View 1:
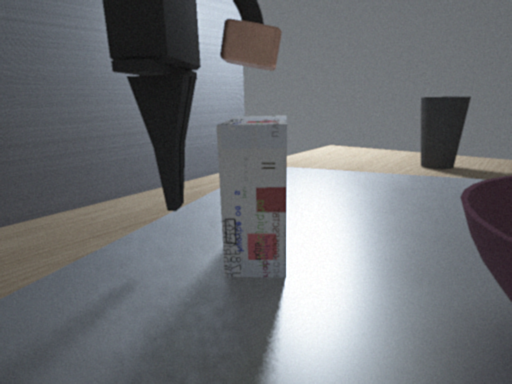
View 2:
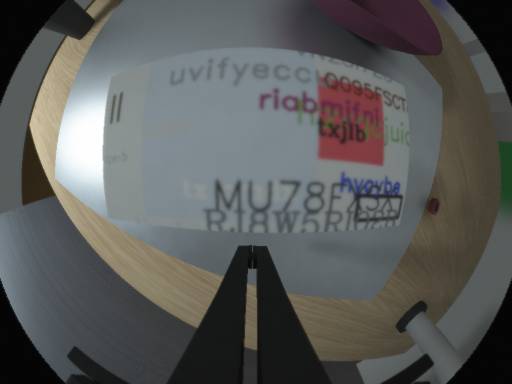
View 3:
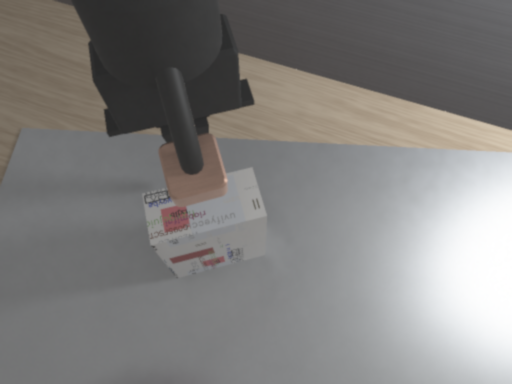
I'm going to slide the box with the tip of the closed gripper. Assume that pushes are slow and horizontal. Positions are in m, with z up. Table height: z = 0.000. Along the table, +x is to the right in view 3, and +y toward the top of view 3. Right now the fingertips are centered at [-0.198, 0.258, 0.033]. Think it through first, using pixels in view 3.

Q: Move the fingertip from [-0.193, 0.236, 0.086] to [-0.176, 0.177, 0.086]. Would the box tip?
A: Center of mass: [211, 228]
Path: [195, 165] to [212, 237]
The push is 0.086 m up, and the edge of the base is 0.020 m past the center of mass.
Tipping takes table friction over about 0.2, and most tables have more.
Answer: Yes.
